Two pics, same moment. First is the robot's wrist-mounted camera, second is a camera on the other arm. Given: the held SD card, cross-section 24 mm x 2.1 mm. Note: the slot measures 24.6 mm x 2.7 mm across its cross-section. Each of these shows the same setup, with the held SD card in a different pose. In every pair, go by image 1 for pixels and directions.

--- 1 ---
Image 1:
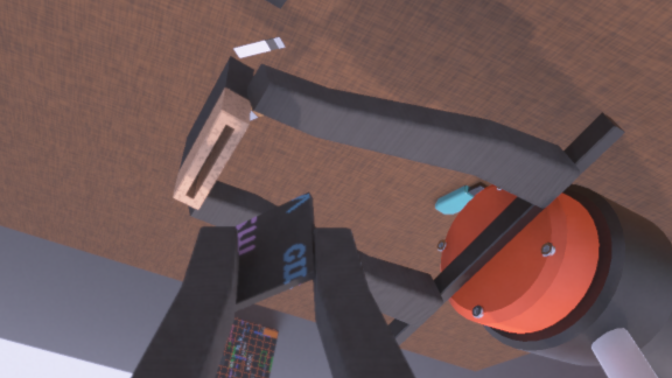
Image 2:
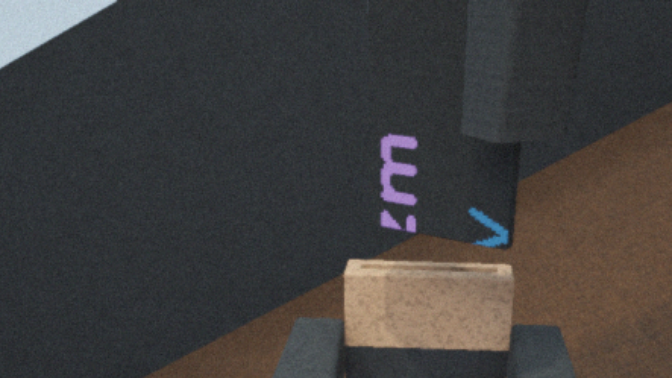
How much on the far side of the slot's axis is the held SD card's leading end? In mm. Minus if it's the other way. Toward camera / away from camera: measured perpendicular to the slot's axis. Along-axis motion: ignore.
6
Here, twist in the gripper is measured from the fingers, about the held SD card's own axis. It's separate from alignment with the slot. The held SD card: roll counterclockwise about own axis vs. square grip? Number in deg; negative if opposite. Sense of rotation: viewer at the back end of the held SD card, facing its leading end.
30
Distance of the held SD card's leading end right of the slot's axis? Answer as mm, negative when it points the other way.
17
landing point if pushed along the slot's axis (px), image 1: (270, 190)

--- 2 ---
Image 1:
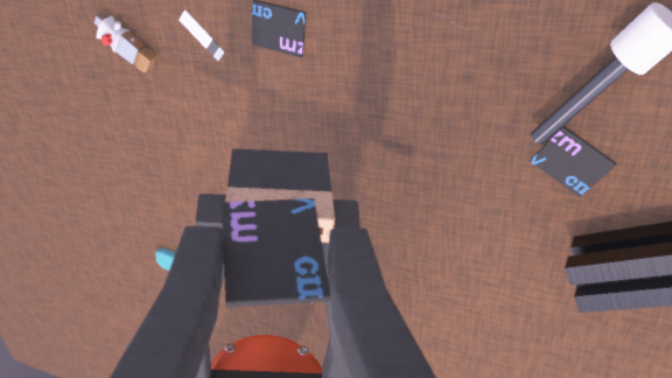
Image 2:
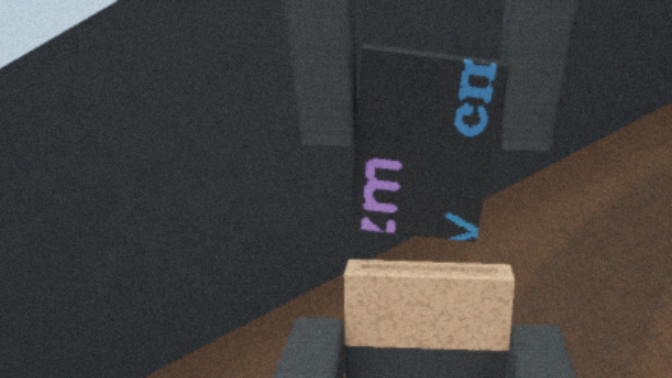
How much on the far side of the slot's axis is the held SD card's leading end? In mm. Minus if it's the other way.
-11
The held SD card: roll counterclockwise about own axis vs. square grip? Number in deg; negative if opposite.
-1
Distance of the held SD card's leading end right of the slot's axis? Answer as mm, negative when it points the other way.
-3
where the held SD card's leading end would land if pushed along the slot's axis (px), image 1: (268, 195)

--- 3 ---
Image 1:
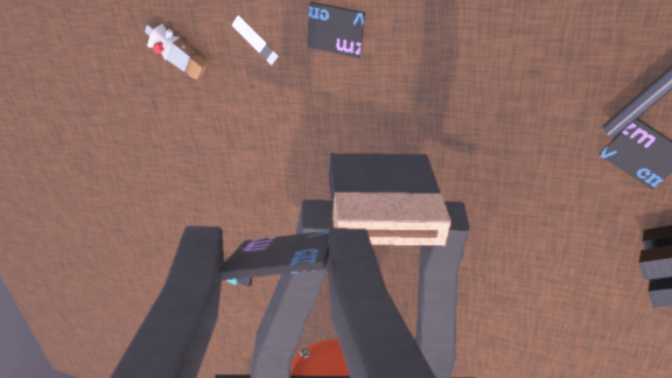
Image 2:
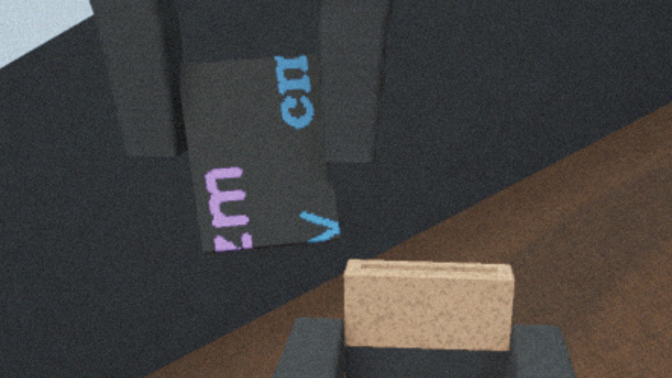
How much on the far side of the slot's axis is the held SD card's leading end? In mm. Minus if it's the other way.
-5
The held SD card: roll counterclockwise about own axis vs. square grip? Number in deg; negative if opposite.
9
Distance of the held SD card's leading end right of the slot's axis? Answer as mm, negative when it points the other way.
-28
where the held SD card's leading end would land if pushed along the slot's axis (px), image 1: (288, 232)

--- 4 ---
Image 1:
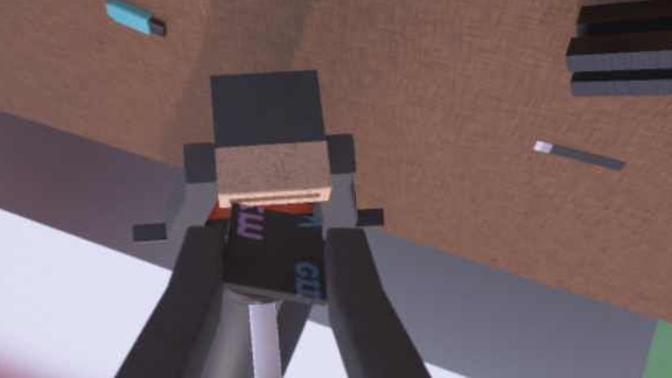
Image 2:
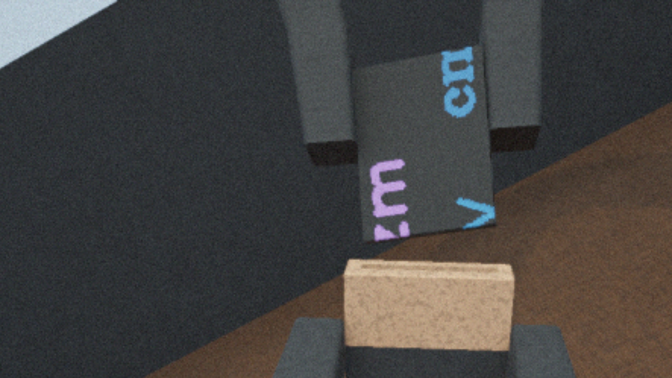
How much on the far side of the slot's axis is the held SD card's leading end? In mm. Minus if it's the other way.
-2
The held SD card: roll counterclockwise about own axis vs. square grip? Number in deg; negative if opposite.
-12
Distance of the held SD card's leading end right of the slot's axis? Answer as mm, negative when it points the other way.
0
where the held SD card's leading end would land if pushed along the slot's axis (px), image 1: (274, 194)

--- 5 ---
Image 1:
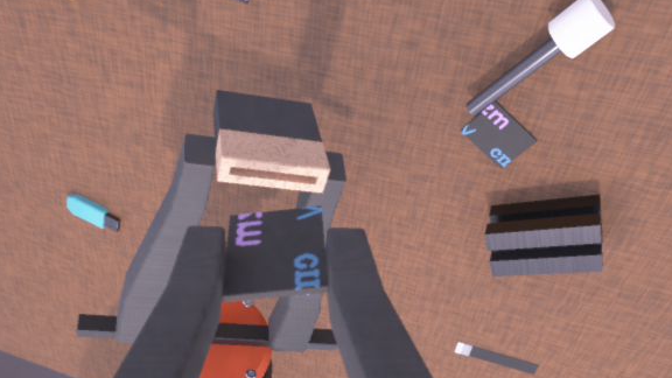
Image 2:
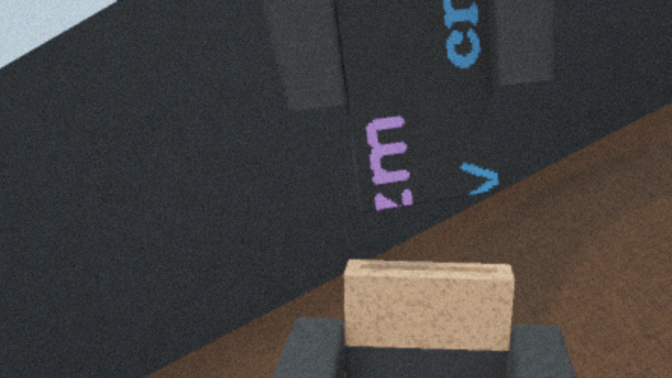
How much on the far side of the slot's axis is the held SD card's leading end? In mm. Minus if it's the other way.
3
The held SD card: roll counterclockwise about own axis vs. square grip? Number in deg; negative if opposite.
8
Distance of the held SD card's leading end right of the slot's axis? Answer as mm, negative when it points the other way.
-1
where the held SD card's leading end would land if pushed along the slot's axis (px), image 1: (271, 184)
